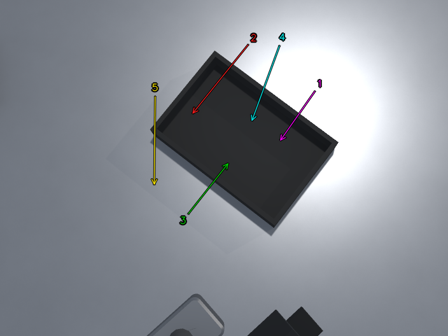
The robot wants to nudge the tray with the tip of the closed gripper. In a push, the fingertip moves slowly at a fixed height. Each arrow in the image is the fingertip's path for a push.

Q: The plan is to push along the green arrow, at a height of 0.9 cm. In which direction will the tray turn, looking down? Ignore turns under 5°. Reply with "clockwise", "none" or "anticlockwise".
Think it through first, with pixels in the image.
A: The push goes from [188, 213] to [227, 163].
In the image, it goes mostly up.
The center of mass is at [244, 139].
The push's line passes through the center of mass.
Pushing up, through the center of mass, slides it with almost no turn.
Answer: none
